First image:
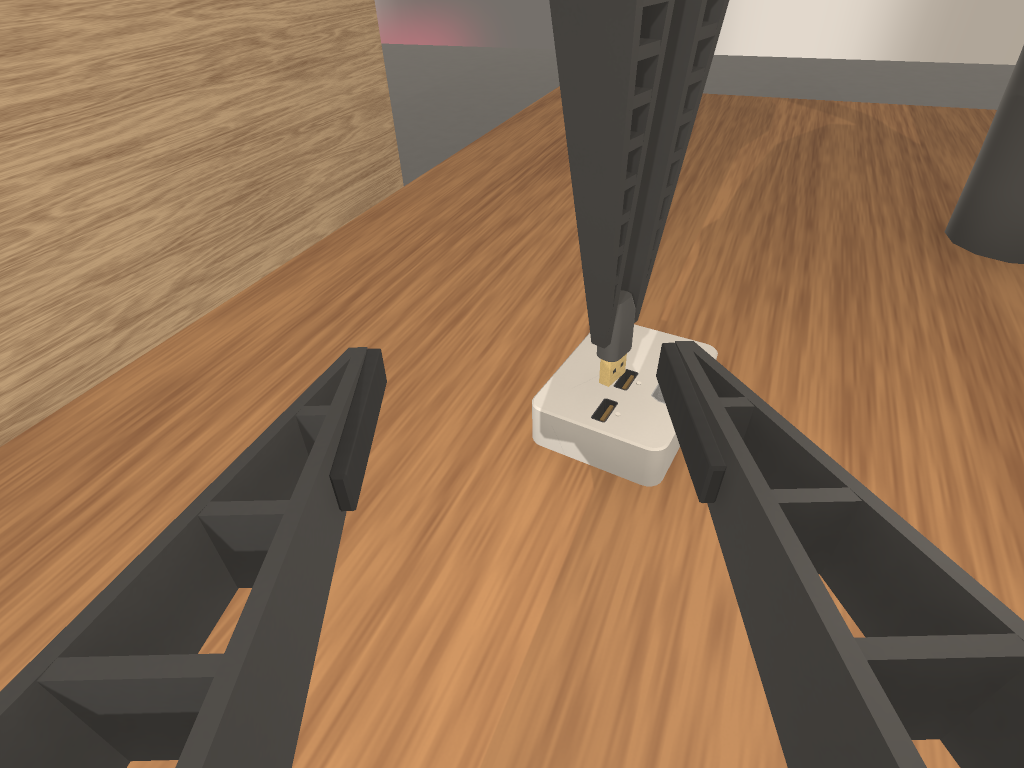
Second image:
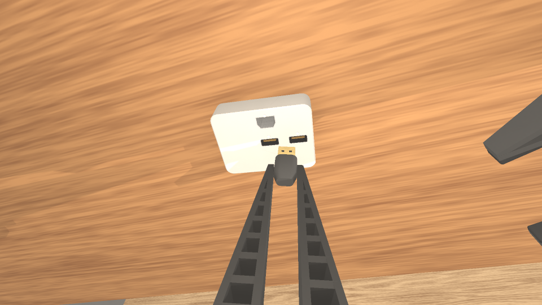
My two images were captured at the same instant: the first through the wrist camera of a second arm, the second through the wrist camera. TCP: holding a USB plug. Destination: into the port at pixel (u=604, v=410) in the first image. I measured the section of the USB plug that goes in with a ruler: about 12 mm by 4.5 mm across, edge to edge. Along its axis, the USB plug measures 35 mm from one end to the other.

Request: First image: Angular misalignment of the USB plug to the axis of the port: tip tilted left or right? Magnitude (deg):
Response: 0 degrees
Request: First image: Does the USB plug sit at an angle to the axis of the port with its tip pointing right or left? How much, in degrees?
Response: 0 degrees
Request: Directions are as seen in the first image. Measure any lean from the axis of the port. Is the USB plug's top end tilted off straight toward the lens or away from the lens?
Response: Away from the lens, 2 degrees.
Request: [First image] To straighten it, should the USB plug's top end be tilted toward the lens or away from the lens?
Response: Toward the lens, 2 degrees.
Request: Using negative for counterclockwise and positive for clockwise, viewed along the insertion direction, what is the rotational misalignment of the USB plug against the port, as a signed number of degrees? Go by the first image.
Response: +9°
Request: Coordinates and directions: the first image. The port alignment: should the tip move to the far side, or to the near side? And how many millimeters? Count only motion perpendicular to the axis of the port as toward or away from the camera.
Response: Near side, 8.4 mm
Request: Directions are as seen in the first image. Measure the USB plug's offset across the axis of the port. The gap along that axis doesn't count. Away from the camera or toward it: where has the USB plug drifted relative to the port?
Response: Away from it
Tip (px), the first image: (612, 377)
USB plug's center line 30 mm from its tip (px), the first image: (617, 309)
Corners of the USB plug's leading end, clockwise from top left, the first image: (598, 383), (615, 368), (625, 372), (608, 387)
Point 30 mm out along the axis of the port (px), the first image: (610, 346)
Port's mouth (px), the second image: (298, 139)
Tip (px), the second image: (286, 149)
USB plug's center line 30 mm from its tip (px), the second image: (285, 177)
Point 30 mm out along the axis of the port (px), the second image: (299, 164)
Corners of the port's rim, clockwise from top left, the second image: (289, 137), (306, 135), (307, 141), (290, 142)
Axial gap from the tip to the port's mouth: 9.4 mm
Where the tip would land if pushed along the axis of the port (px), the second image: (287, 141)
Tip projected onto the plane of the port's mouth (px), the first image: (610, 396)
